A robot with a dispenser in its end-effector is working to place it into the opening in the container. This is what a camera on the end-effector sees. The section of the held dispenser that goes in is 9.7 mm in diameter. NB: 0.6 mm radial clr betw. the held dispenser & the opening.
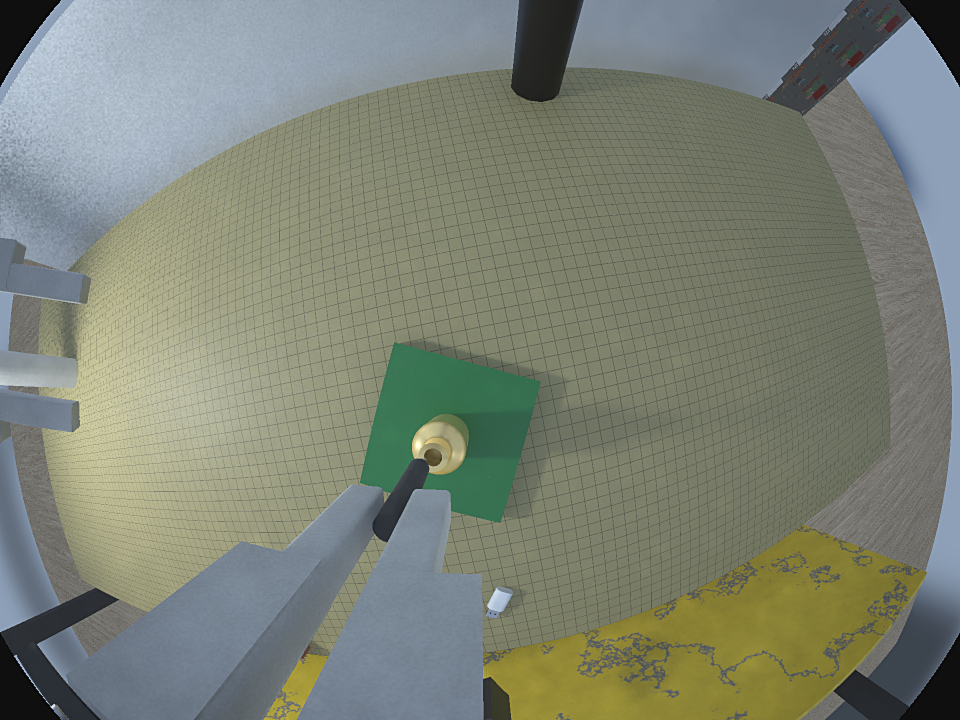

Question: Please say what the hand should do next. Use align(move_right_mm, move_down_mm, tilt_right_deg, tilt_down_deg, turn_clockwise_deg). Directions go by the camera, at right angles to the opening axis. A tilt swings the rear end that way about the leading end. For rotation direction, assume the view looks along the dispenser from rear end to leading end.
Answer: align(4.8, 0.0, -2, -2, 0)
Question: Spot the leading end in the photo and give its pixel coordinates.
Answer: (423, 458)
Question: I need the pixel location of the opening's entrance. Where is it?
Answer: (432, 457)
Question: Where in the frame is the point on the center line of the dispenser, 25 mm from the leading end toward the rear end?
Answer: (417, 471)
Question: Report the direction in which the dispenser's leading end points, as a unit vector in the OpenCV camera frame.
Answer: [-0.03, 0.03, 1.00]
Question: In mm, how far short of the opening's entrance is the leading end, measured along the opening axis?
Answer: Can't tell exactly from nearly end-on: roughly 0 to 15 mm. A look from the side would settle it.
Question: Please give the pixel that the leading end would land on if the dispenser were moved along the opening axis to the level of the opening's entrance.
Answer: (425, 457)
